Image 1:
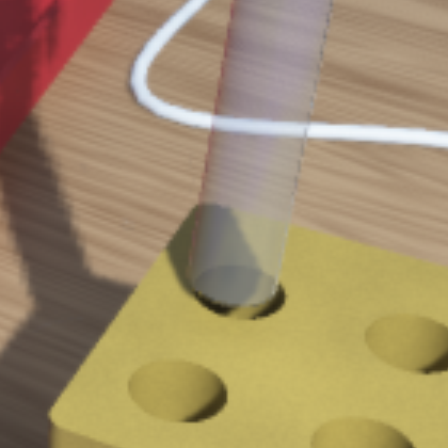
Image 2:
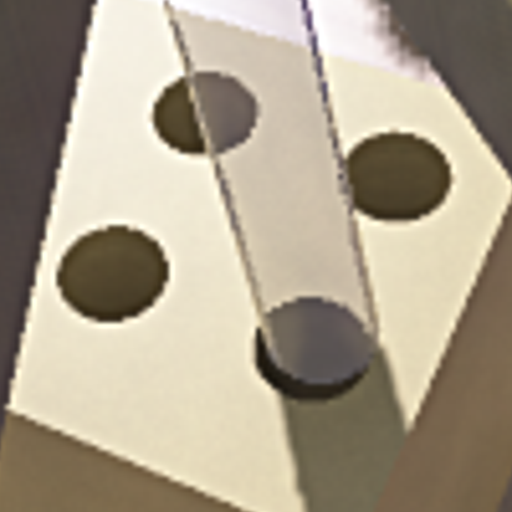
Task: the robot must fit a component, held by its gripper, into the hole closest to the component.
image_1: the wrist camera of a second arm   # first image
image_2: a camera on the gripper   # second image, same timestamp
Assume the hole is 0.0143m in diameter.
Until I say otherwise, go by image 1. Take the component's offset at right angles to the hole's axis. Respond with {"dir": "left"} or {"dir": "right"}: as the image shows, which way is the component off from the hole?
{"dir": "left"}
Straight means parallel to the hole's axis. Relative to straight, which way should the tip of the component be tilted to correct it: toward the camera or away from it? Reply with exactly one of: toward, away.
away
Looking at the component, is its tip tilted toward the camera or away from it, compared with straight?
toward
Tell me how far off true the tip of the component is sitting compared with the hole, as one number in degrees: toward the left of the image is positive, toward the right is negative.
3.1°
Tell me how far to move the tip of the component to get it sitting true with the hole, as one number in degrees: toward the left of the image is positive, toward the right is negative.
-3.1°
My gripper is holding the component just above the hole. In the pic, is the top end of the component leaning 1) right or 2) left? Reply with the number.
1
